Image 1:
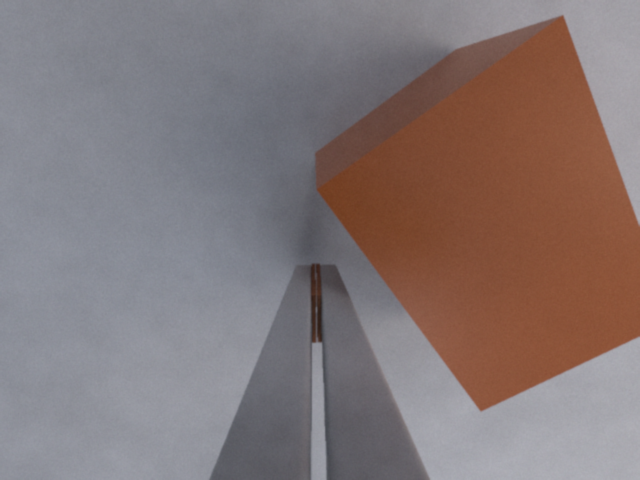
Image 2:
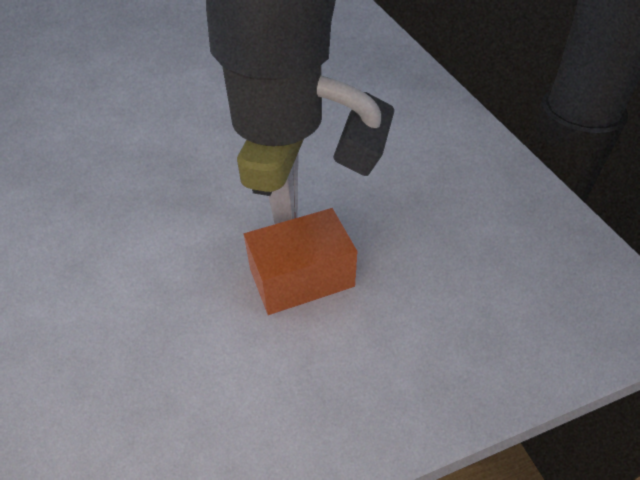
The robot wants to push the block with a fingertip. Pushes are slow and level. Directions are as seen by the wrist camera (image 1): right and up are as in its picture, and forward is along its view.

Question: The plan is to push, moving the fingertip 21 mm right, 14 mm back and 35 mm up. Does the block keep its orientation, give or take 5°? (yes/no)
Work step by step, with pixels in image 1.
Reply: The push goes from [316, 285] to [384, 175].
In image 1, it goes mostly up.
The center of mass is at [467, 224]. Projected to the push's height, it's at [454, 213].
The push's line passes left of the center of mass.
Pushing up, left of the center of mass, turns it clockwise.
Answer: no
